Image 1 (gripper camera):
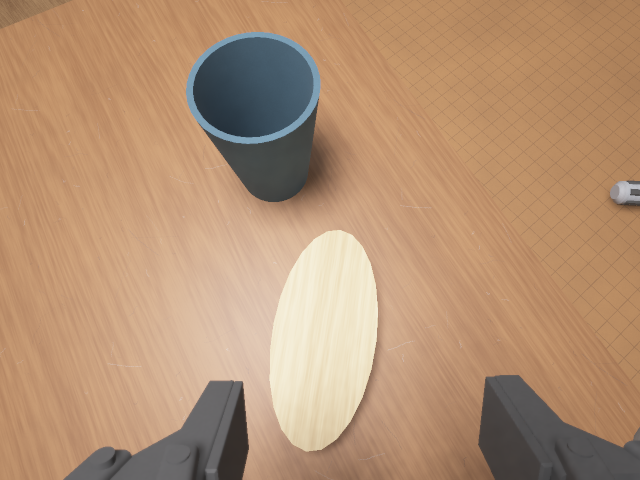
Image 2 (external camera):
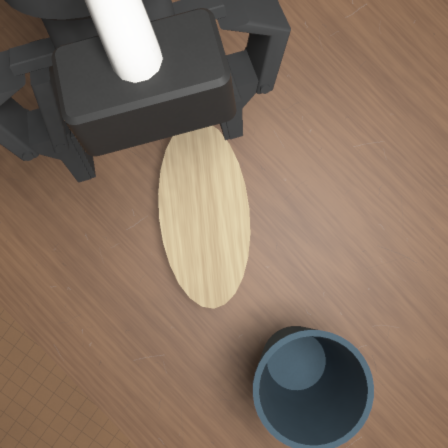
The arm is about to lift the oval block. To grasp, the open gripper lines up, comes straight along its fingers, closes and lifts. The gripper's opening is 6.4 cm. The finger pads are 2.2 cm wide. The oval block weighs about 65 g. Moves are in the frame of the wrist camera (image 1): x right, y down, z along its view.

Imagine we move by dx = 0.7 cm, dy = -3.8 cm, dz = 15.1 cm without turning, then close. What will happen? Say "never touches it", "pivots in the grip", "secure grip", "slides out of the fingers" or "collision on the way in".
collision on the way in

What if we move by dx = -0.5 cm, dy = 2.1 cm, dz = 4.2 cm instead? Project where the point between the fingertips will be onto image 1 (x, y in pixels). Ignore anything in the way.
[339, 422]

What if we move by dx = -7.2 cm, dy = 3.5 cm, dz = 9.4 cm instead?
[200, 404]

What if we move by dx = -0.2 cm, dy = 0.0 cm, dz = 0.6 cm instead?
[354, 404]

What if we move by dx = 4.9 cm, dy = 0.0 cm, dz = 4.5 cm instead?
[480, 363]

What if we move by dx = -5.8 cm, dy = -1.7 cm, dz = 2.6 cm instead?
[181, 328]

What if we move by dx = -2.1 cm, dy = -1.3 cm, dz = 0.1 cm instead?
[287, 363]

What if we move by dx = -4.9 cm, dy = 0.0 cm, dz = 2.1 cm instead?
[205, 385]

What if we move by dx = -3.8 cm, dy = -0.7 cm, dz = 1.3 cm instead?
[233, 371]
